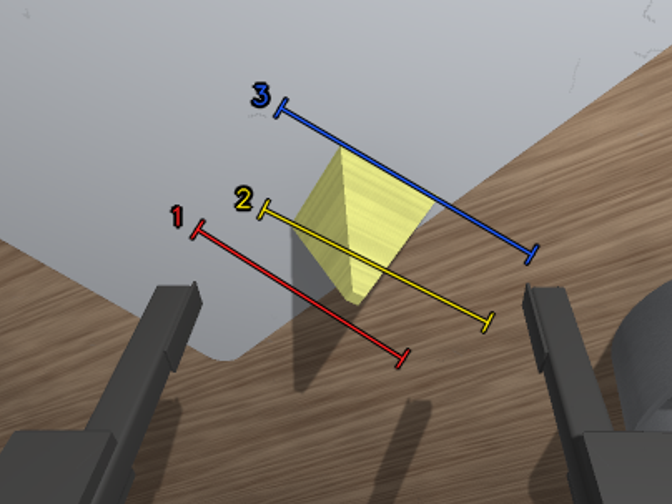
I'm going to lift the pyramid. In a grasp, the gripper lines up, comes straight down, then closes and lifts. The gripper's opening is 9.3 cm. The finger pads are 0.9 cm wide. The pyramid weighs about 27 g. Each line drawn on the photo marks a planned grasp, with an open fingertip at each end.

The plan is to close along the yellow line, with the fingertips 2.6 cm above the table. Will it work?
Yes.
